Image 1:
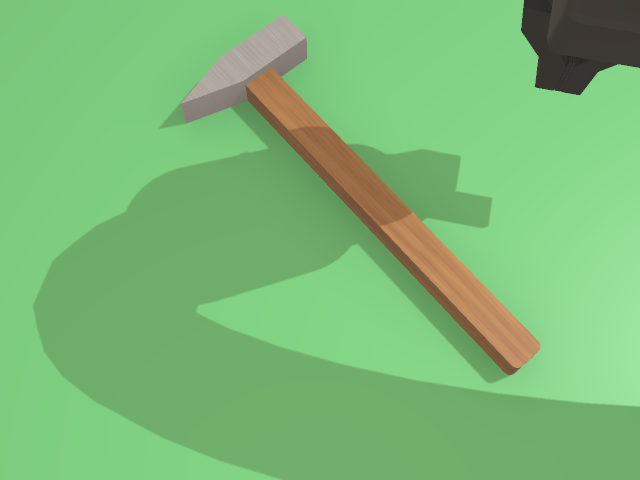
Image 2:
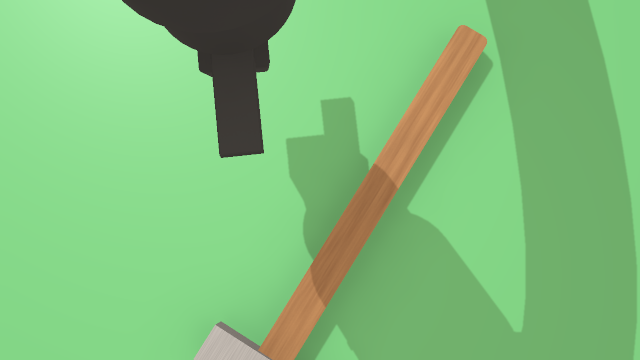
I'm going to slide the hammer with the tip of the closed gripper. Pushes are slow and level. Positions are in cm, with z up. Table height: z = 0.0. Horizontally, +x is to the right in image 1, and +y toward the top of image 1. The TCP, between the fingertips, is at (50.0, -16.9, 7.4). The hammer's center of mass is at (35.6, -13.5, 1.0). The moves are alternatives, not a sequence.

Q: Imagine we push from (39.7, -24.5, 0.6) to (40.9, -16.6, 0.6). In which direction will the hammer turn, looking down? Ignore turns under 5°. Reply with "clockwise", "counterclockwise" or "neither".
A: counterclockwise

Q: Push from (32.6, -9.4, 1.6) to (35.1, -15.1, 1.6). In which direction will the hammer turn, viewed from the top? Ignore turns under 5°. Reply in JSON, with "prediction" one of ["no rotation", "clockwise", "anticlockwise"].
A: {"prediction": "anticlockwise"}
